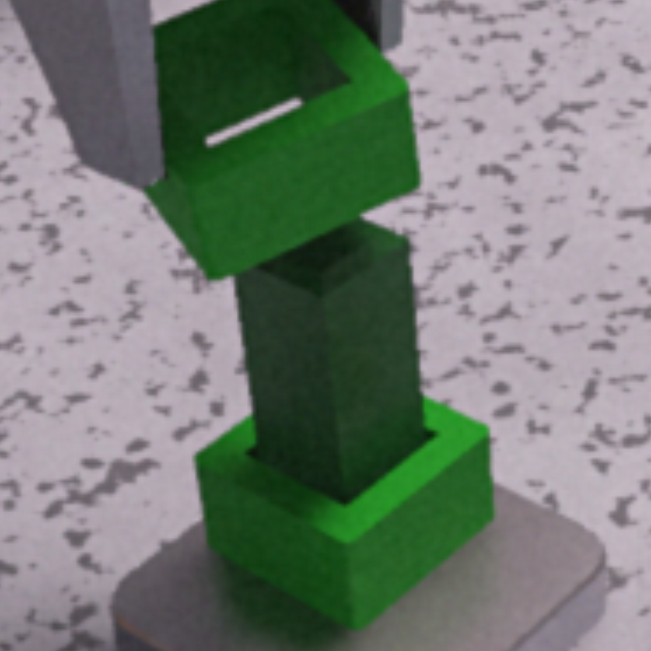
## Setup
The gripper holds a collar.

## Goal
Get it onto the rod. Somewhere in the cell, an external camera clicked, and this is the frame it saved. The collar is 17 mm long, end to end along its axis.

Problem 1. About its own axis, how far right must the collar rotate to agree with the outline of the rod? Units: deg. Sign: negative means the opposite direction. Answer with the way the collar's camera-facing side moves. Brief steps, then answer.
Across its leading end, its midline runs from (159, 216) to (368, 121)
Matched to the rod, that would run from (183, 237) to (344, 103)
So it's rolled about 20° left
So: +20
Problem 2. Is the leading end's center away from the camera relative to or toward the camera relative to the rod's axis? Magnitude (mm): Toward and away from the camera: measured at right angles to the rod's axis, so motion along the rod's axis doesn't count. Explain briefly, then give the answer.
Leading end at (266, 168), rod at (318, 234)
Gap along the axis ≈ 9.8 mm
Pushed straight on, it lands at (274, 230)
Its miss has a component of 8.8 px away from the camera
Scale that way ≈ 4.05 px/mm
Offset = 8.8 / 4.05 = 2.2 mm
So: Away, 2.2 mm
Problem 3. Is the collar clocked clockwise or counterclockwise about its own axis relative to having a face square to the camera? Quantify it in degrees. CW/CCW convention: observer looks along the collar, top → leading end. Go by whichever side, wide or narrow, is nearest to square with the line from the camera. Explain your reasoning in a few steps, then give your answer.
Across its leading end, its midline runs from (159, 216) to (368, 121)
Square to the camera, that would run from (149, 191) to (381, 145)
So it's rolled about 19° counterclockwise
So: Counterclockwise, 19°
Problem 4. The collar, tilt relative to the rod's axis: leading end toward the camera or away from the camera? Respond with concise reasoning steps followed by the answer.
If it were straight, the collar would be seen about 59° from end-on
It's seen about 48° from end-on
Its top leans 59 - 48 = 11° toward the camera, so its leading end points away from the camera
So: Away
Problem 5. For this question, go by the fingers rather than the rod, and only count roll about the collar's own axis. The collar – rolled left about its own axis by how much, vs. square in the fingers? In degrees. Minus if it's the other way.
+17
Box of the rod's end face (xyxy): [248, 197, 387, 273]
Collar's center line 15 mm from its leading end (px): (248, 81)
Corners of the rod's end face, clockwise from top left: (248, 240), (316, 197), (387, 227), (320, 273)
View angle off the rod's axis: 57°
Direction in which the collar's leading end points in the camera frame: [0.08, 0.69, 0.72]
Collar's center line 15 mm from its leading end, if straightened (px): (253, 68)
